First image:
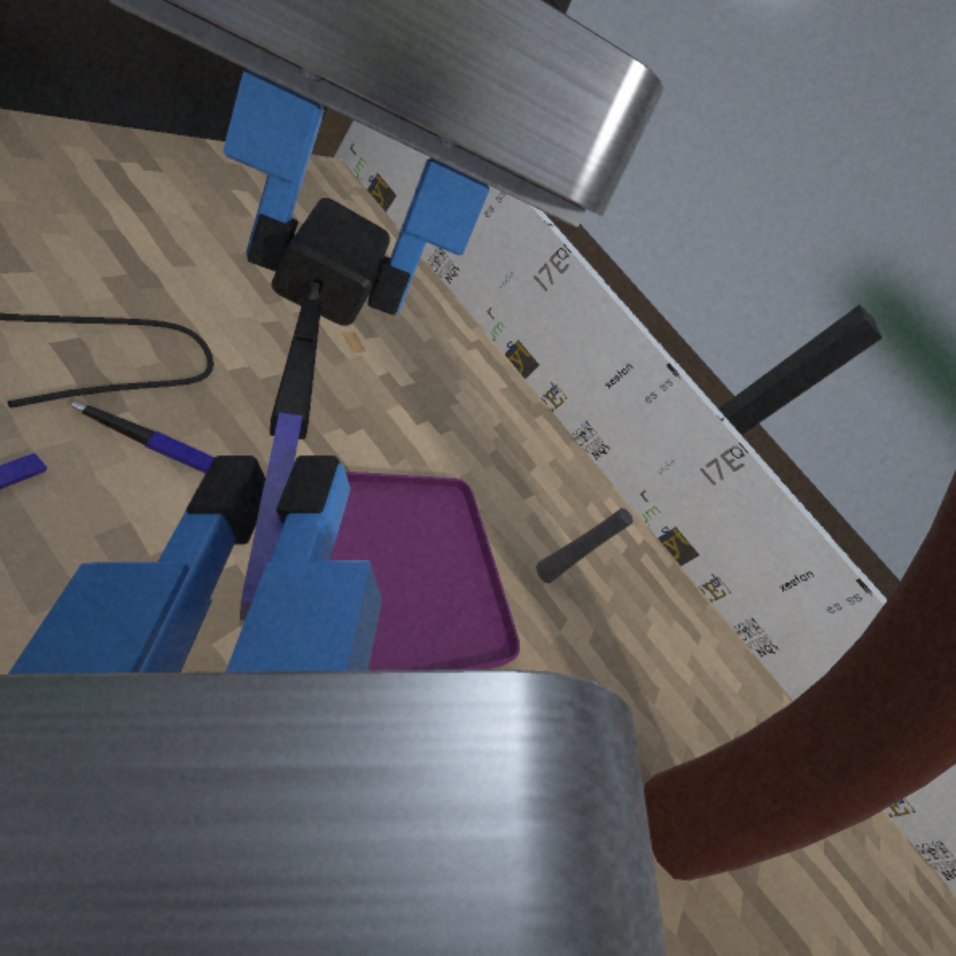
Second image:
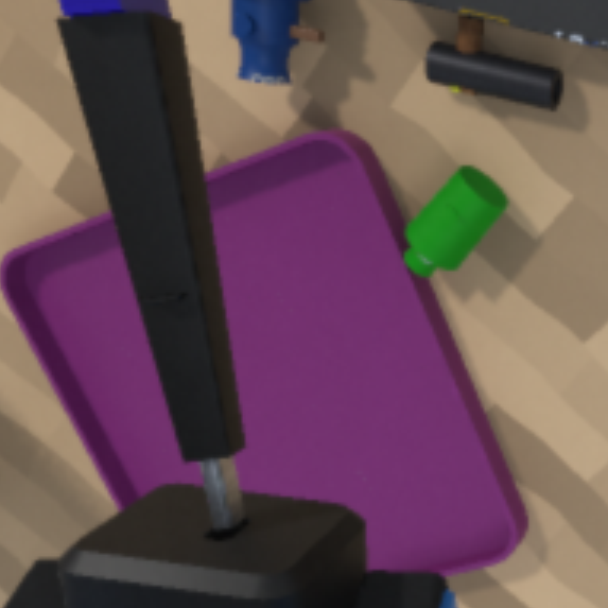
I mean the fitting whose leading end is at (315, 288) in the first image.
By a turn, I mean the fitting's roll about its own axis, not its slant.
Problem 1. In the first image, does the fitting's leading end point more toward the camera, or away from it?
Away
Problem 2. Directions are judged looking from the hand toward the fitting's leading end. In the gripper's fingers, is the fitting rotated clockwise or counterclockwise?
Clockwise
